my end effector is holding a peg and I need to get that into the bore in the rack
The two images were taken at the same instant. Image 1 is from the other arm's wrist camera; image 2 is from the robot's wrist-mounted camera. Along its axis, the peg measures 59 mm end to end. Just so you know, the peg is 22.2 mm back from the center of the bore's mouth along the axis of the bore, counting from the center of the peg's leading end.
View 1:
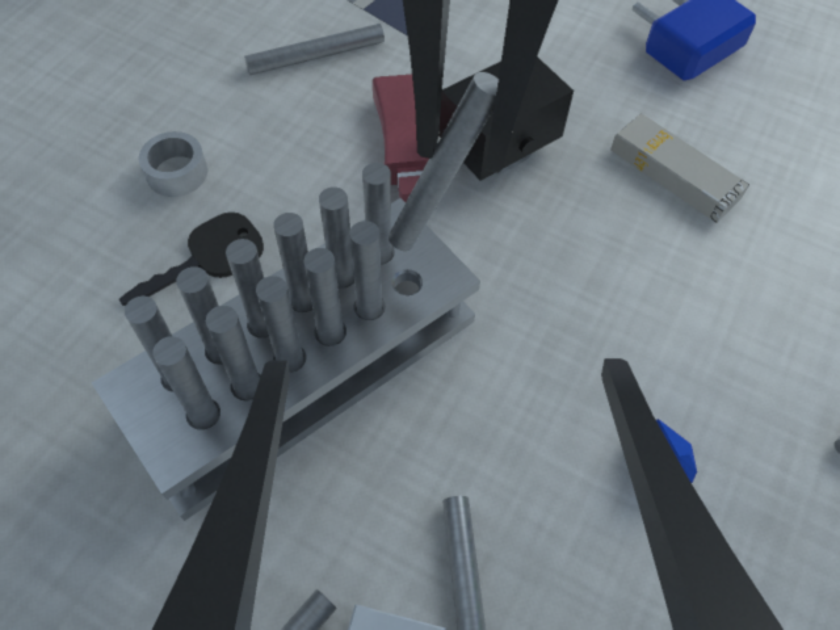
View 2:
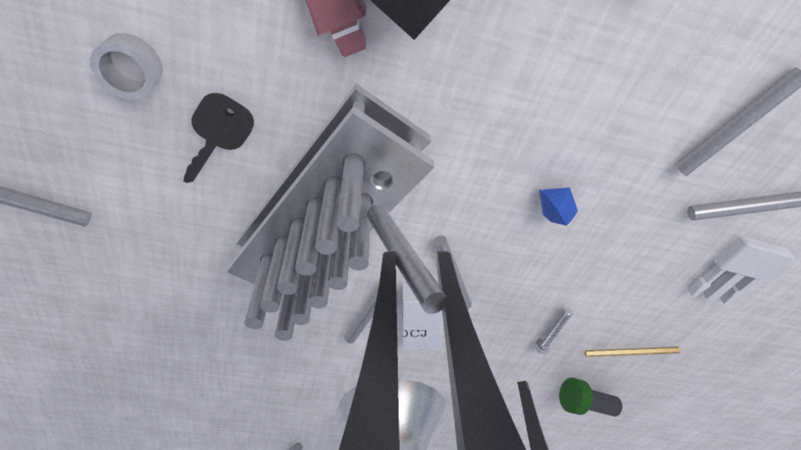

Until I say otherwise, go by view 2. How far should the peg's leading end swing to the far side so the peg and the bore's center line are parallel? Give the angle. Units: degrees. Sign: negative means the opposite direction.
-12
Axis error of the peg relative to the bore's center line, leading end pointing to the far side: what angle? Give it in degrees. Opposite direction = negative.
12
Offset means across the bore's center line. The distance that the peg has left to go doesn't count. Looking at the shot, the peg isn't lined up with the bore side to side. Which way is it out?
Left
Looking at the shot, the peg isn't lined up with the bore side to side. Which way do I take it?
Right
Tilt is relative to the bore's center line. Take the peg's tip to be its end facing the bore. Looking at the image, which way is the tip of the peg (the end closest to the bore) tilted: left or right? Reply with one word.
left
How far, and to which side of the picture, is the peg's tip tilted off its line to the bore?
18° to the left
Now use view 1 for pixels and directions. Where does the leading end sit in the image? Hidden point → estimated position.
[401, 240]
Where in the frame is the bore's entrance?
[407, 282]
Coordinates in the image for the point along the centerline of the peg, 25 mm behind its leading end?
[433, 182]
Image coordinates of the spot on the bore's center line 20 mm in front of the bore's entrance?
[407, 245]
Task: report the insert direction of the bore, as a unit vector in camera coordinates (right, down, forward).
[-0.02, 0.51, 0.86]
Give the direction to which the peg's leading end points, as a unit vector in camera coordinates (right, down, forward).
[-0.37, 0.56, 0.74]
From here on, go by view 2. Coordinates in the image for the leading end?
[376, 213]
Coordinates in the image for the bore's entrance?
[382, 180]
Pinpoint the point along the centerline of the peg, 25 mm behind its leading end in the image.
[397, 245]
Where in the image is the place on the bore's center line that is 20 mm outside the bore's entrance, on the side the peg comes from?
[381, 209]
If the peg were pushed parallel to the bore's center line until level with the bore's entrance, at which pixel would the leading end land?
[377, 180]
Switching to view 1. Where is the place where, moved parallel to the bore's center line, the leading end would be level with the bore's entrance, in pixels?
[401, 281]
